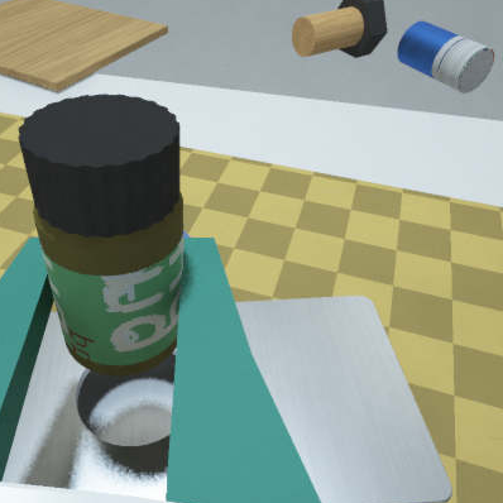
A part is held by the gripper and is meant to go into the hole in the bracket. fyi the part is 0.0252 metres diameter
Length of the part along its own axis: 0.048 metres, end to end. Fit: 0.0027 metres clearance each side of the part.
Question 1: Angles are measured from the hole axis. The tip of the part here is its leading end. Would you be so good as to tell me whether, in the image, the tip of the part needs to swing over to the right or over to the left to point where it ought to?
It needs to swing 2° over to the right.
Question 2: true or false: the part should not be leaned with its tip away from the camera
false
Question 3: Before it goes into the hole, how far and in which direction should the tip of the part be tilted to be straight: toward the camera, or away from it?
2° away from the camera
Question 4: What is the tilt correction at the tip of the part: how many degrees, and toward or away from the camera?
2° away from the camera
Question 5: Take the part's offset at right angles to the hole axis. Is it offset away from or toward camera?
Toward
